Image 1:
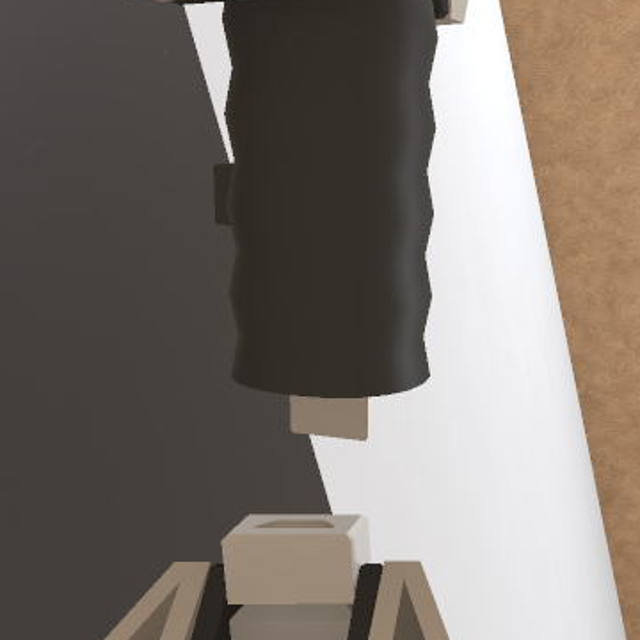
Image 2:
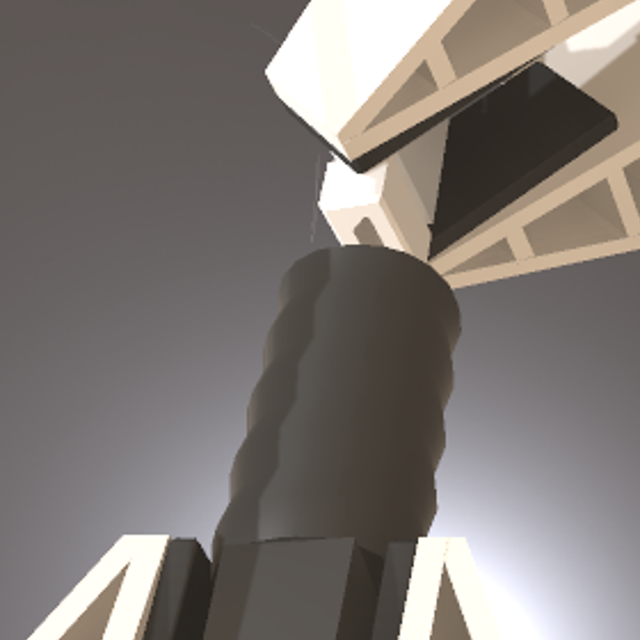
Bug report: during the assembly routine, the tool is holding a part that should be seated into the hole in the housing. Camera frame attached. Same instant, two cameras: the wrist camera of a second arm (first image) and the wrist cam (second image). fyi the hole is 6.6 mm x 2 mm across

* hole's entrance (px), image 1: [296, 524]
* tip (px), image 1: [332, 434]
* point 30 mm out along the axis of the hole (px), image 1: [265, 147]
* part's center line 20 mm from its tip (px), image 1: [332, 170]
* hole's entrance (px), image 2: [372, 245]
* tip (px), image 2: [378, 273]
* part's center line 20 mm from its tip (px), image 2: [342, 455]
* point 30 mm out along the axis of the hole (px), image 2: [318, 527]
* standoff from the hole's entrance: 8.5 mm
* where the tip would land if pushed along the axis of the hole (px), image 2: [392, 201]
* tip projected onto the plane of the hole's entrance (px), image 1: [340, 538]
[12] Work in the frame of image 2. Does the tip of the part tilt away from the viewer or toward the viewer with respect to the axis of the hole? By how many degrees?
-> away, 5 degrees
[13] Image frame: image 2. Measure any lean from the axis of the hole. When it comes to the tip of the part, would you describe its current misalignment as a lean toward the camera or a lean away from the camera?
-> Away
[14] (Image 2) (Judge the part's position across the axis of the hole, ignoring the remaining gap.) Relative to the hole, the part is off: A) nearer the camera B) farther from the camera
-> A
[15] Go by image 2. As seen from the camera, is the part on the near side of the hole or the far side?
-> near
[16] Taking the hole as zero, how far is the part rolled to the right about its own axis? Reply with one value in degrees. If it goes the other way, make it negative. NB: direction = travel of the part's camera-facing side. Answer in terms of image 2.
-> 8
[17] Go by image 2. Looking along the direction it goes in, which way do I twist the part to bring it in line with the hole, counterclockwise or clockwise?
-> Twist it 8° counterclockwise.
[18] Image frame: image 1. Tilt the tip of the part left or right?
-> Right
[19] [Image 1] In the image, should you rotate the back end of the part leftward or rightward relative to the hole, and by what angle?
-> Leftward, 4°
